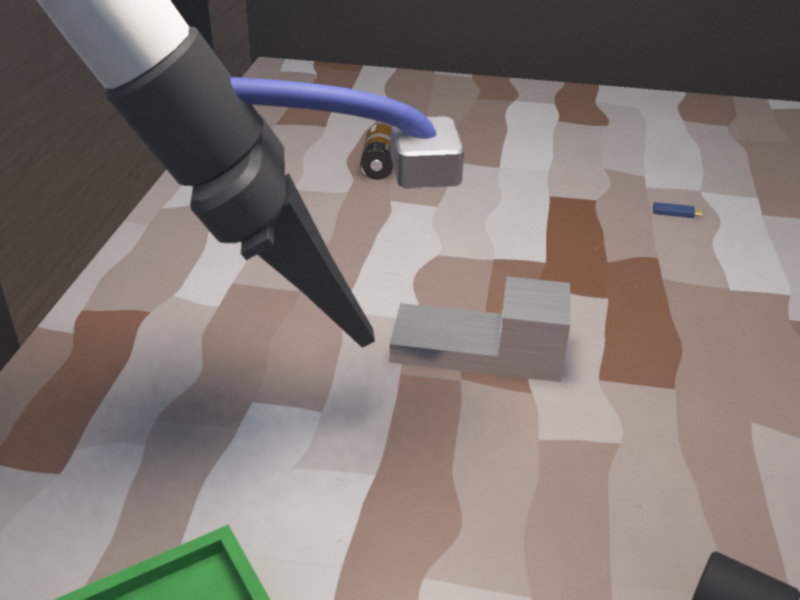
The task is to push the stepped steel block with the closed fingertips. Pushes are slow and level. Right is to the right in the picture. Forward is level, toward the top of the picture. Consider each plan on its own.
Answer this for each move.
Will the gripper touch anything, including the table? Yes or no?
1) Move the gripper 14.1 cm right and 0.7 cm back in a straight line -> No
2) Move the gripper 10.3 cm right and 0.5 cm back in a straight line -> No
